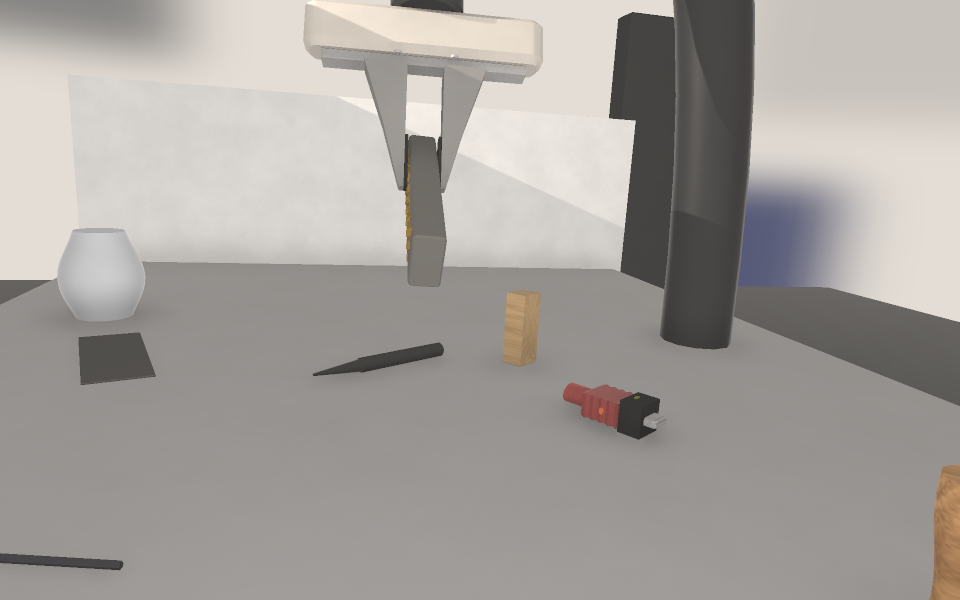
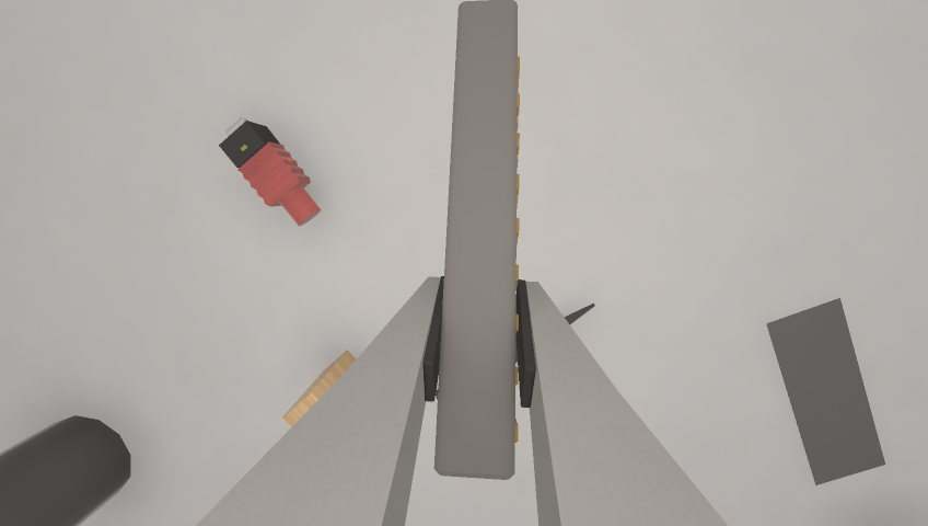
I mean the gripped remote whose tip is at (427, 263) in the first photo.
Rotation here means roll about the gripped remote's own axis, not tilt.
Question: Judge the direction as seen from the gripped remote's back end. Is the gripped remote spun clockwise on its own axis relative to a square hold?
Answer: No
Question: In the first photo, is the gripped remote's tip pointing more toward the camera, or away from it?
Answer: Toward
